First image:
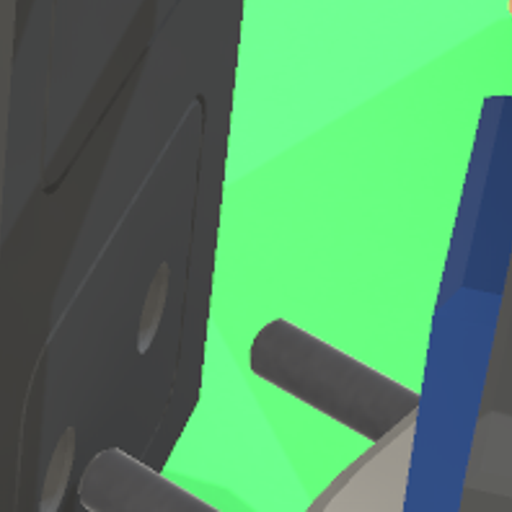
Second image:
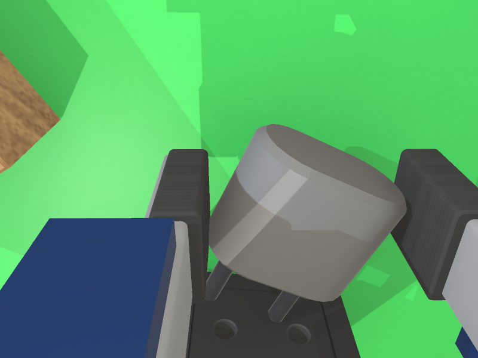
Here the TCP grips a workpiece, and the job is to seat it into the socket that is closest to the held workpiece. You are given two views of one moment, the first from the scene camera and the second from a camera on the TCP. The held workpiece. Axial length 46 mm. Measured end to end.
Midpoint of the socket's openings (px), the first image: (107, 388)
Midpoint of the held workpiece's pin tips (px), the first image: (181, 406)
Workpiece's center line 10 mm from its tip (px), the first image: (300, 476)
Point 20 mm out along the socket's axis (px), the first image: (398, 475)
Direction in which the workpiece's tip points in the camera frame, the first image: [-0.75, -0.36, 0.55]
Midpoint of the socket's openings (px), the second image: (262, 331)
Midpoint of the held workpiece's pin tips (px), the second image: (242, 306)
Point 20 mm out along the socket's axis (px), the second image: (274, 272)
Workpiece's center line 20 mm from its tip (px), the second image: (278, 250)
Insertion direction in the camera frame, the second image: [-0.12, 0.87, 0.48]
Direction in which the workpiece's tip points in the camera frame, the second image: [-0.44, 0.80, 0.42]
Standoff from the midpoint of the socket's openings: 4 mm
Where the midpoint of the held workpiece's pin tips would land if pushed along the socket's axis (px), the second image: (240, 316)
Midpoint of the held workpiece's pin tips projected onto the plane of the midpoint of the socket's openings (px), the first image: (129, 391)
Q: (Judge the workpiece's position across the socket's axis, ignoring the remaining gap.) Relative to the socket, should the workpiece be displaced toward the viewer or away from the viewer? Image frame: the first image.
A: Toward the viewer
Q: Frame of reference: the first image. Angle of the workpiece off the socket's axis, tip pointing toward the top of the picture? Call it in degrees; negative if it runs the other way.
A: 13
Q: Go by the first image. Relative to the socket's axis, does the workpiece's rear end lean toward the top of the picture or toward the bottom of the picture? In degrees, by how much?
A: Down, 13°
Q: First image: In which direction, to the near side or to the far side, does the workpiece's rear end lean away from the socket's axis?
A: Near side
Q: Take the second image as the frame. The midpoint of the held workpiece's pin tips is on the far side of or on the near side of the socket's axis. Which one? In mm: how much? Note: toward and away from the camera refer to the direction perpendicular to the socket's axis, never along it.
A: Far side, 3 mm
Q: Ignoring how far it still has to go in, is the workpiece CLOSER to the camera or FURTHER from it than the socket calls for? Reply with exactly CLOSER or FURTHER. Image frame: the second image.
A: FURTHER
